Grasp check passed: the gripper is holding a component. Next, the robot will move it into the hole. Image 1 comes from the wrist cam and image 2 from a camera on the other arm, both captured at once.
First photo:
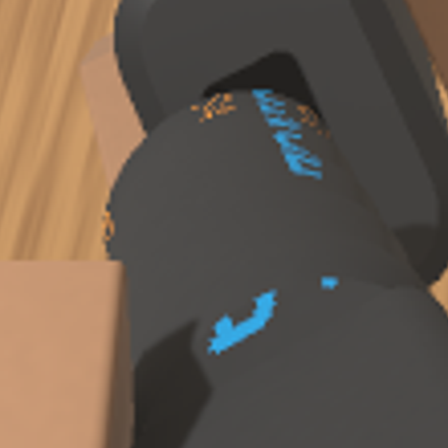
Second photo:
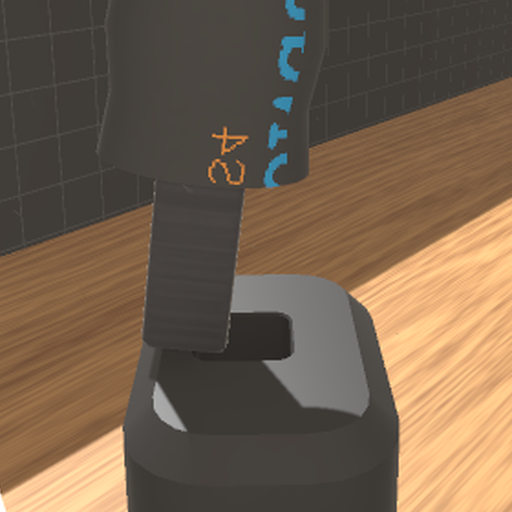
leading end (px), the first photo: (208, 154)
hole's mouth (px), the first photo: (265, 121)
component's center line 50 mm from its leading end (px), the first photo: (297, 427)
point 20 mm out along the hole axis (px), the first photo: (259, 219)
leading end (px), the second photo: (186, 330)
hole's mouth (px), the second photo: (243, 335)
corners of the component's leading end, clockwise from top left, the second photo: (149, 307), (228, 315), (226, 355), (139, 346)
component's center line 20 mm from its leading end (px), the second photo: (215, 48)
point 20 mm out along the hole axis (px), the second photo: (238, 53)
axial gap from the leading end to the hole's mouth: 1 mm
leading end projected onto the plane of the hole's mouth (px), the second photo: (186, 336)
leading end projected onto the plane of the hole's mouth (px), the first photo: (208, 152)
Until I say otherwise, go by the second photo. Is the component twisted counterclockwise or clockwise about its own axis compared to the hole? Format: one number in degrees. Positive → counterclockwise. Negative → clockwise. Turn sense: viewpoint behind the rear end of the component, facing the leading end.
0
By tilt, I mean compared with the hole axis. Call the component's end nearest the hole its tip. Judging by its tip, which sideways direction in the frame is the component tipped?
Left
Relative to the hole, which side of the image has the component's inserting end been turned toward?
Left
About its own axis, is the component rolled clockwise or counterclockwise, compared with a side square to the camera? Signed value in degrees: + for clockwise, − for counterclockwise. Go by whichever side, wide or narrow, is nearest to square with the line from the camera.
1
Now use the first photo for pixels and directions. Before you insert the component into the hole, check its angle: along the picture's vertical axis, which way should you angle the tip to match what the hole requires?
Up
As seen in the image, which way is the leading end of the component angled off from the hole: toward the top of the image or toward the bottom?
bottom
